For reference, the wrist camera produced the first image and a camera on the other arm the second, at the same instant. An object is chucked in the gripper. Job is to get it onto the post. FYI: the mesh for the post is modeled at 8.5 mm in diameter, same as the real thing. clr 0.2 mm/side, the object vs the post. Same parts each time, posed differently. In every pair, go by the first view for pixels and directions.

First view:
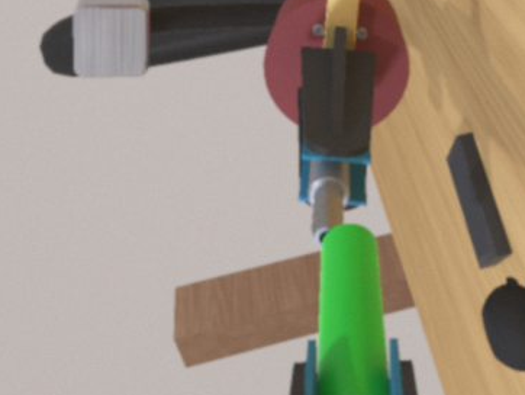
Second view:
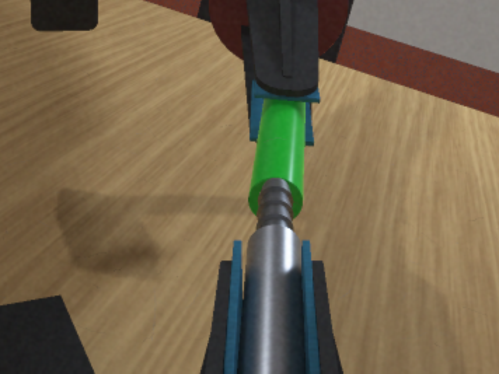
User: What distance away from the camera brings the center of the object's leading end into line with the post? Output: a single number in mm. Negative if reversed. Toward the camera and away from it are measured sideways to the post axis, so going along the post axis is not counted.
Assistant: -0.3

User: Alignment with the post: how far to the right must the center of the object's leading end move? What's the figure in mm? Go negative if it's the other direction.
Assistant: -5.6

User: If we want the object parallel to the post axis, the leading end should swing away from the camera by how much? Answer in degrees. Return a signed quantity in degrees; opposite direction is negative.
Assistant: 3
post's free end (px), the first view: [327, 238]

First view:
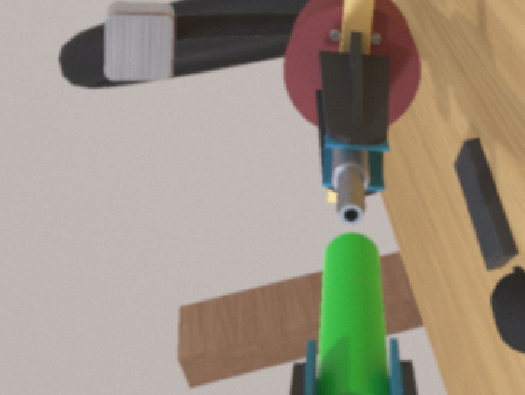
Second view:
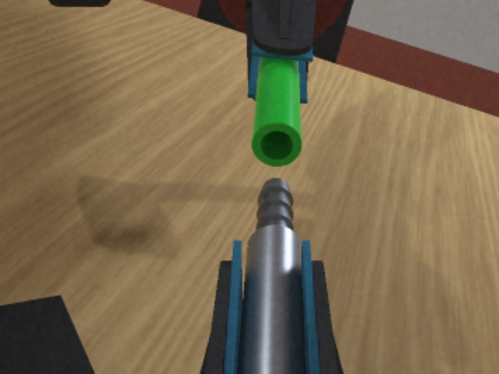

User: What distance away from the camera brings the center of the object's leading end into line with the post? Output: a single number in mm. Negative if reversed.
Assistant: 0.0

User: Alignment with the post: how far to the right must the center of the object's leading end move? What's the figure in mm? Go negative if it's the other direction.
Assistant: 0.0

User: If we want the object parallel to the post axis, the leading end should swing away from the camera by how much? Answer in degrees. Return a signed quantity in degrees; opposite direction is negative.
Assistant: 0
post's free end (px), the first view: [351, 215]

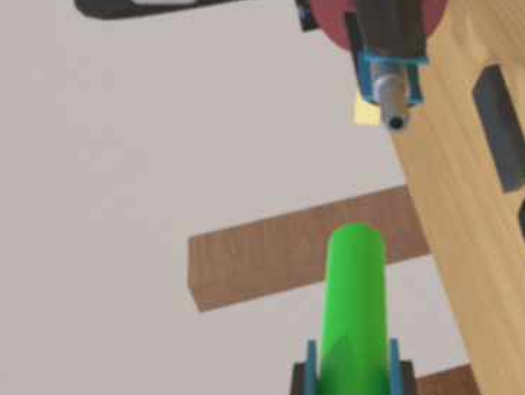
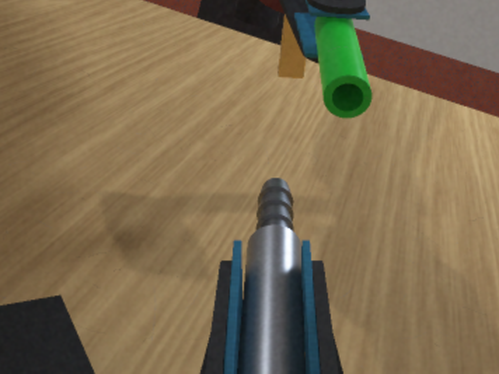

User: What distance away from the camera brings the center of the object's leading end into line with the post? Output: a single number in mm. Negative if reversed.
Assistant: -17.8

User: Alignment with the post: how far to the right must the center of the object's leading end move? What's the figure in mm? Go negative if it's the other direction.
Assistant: 13.1

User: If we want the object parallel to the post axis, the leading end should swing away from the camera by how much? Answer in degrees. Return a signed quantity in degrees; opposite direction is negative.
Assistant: -1
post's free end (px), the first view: [396, 123]

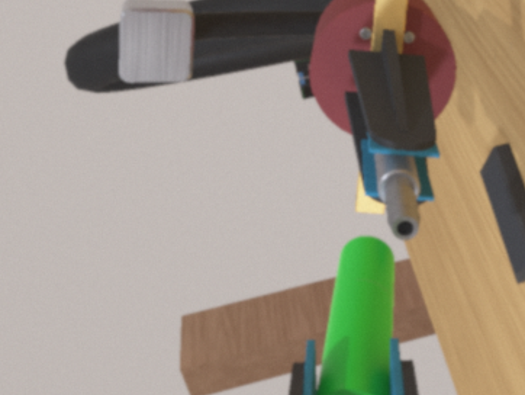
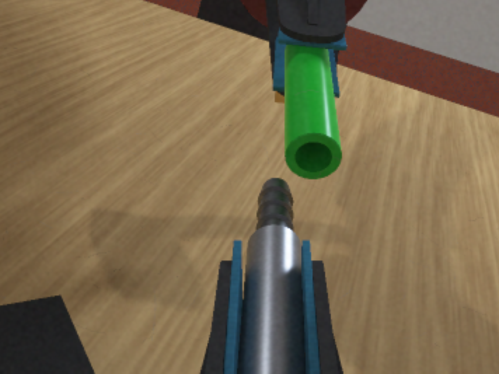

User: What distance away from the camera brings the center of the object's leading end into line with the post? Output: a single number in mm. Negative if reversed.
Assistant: -7.3

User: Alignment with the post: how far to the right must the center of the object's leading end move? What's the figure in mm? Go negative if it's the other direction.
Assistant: 10.3

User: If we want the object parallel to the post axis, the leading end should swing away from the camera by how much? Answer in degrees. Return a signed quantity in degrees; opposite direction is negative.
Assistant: -1
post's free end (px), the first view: [405, 228]

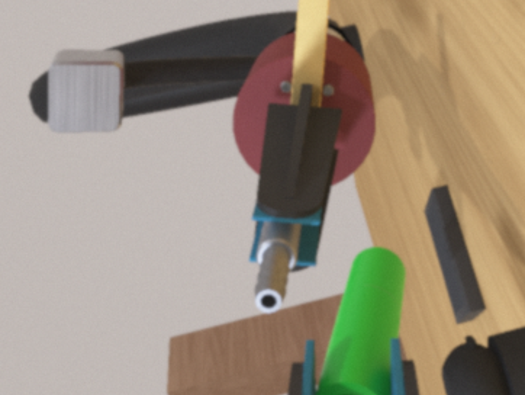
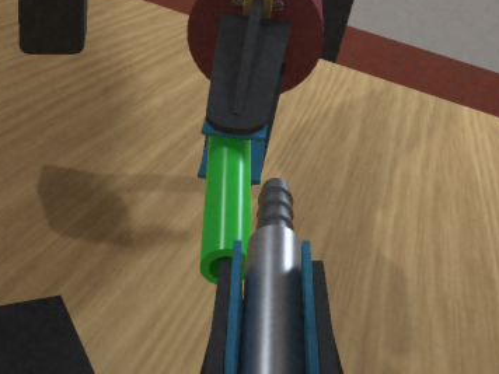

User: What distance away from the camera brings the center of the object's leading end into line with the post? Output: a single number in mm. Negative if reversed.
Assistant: 12.3

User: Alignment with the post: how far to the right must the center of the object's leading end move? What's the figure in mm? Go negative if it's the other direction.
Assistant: -27.5

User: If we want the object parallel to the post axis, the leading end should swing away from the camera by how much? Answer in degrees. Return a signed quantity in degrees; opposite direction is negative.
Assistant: -4
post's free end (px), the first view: [268, 301]

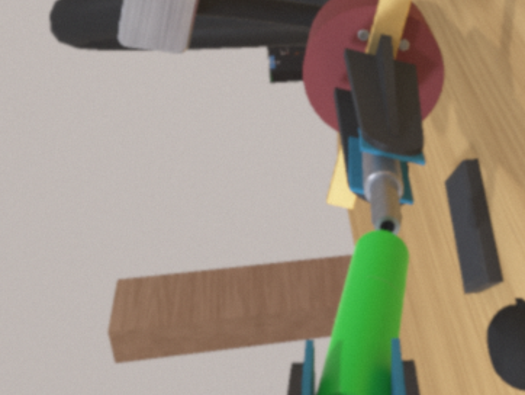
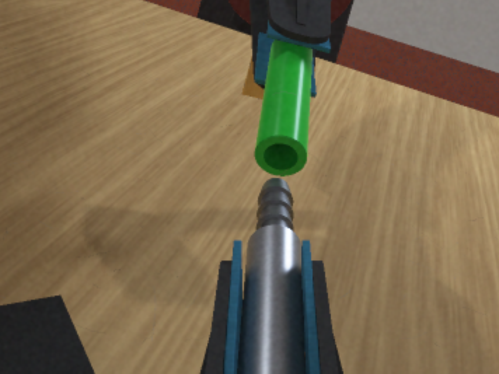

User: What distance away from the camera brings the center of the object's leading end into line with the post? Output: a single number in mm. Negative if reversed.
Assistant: -0.4

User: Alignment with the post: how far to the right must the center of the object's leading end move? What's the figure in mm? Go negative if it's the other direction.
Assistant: 2.1

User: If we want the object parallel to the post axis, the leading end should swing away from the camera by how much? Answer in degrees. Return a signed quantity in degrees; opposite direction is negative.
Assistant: 1
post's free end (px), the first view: [387, 227]
